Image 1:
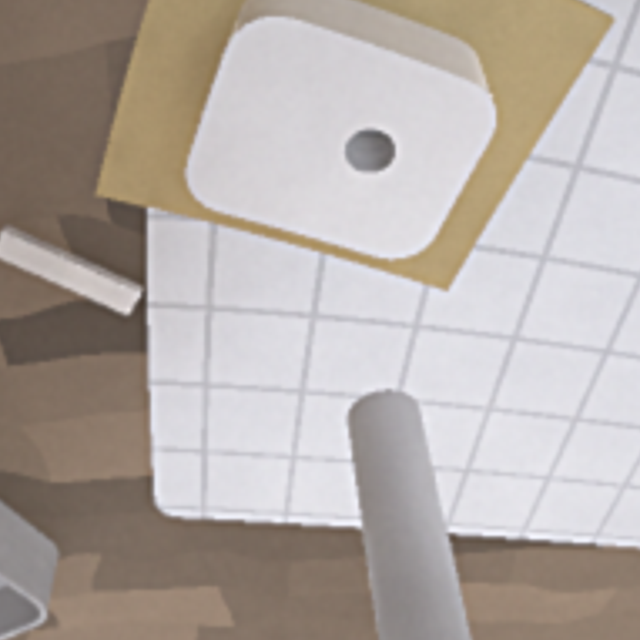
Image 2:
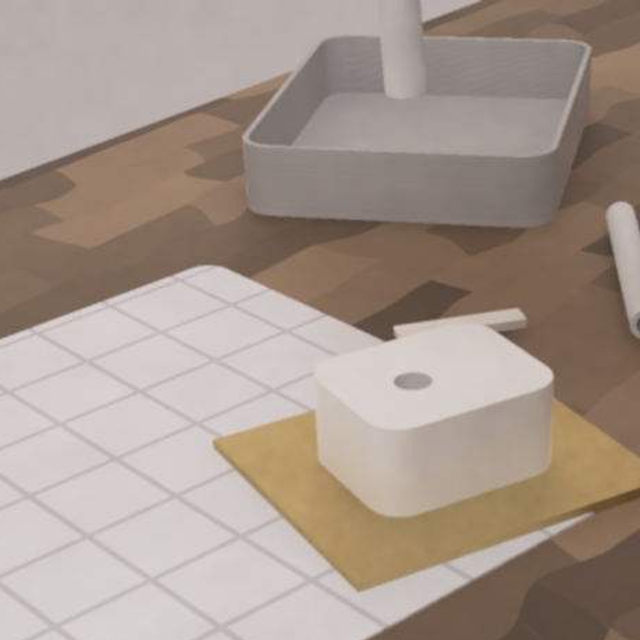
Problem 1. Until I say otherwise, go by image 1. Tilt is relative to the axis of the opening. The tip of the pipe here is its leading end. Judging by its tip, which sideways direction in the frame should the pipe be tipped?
Right
